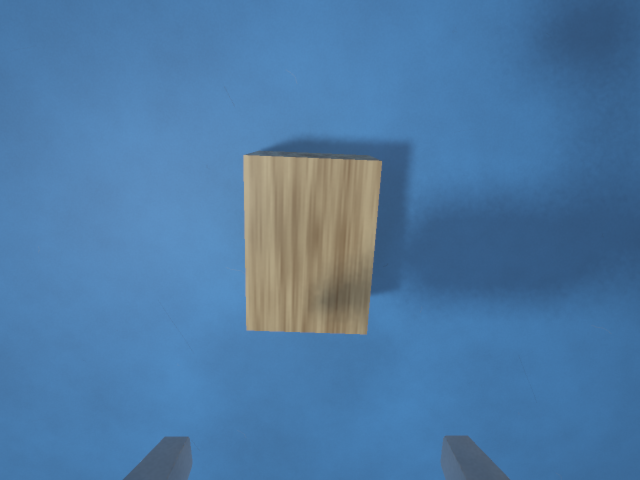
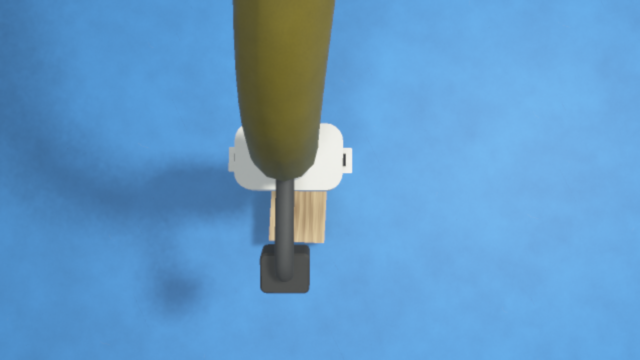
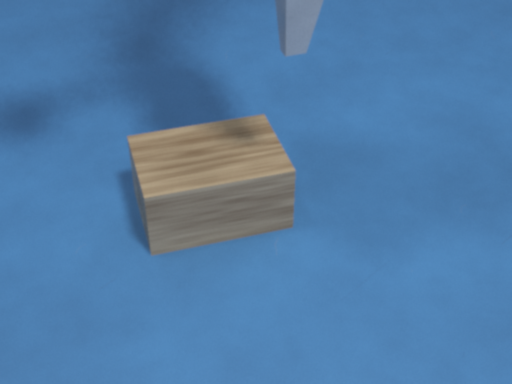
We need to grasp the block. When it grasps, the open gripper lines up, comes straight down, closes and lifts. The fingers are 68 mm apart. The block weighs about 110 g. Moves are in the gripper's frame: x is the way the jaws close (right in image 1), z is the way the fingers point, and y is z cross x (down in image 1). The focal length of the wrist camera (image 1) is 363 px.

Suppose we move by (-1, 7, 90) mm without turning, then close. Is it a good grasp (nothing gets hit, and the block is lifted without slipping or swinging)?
Yes

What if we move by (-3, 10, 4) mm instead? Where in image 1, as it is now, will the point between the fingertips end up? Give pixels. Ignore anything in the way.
(306, 465)

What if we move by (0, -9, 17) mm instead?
(316, 380)
